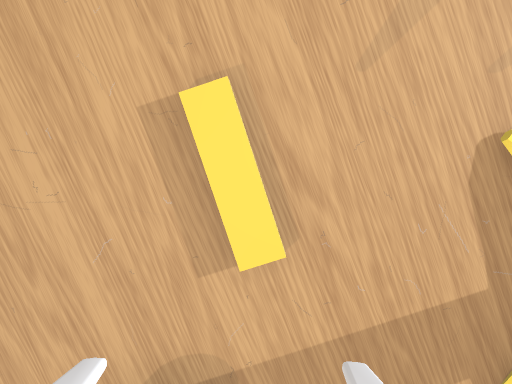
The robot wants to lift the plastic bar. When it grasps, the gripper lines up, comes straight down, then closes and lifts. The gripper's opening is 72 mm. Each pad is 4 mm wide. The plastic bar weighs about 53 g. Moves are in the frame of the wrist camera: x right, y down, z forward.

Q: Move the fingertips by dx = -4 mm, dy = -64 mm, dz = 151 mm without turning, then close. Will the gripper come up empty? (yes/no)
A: no
